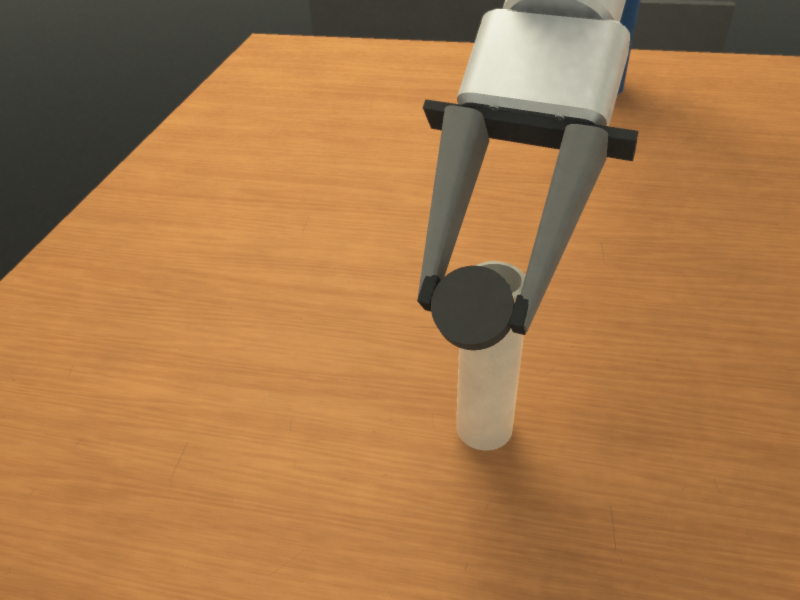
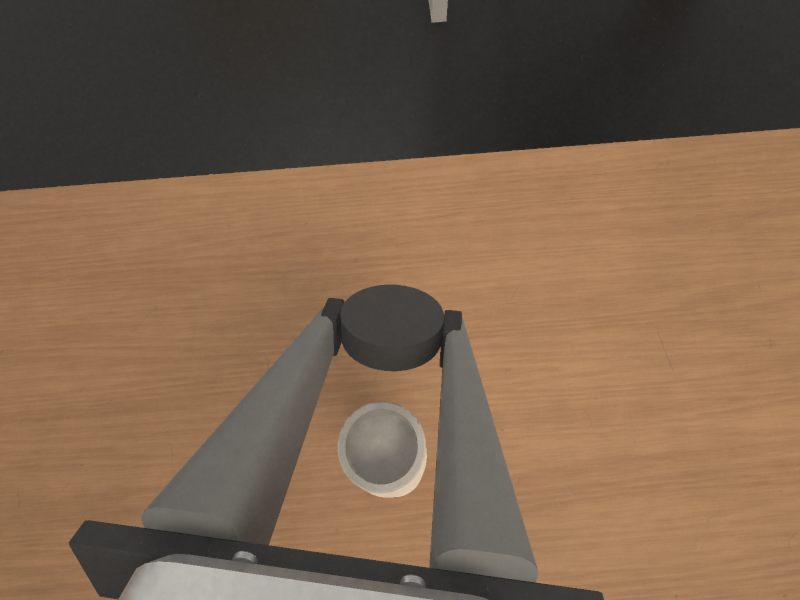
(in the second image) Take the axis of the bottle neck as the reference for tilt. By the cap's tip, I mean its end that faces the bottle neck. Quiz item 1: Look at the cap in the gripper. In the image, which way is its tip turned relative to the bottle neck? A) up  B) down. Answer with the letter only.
B
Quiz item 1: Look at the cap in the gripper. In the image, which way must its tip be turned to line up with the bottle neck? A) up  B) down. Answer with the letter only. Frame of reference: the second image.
A
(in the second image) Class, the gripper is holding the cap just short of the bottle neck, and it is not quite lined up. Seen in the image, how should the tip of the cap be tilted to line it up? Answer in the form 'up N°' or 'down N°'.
up 31.9°
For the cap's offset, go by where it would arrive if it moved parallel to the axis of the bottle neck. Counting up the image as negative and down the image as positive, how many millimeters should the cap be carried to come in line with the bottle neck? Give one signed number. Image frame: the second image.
+41 mm
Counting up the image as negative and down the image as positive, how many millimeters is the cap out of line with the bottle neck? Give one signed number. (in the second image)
-41 mm
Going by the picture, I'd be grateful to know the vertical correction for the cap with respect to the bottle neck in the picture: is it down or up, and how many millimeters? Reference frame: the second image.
Down, 41 mm
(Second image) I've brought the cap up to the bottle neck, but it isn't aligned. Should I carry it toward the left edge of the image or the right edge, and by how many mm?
The left edge, 4 mm
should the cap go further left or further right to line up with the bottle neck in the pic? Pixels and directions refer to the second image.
further left
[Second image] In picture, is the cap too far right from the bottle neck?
Yes
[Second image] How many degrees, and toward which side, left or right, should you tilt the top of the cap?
3.7 degrees, left
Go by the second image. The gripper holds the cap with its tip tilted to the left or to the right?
The tip is tilted to the left.
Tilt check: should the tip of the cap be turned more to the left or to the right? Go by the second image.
right
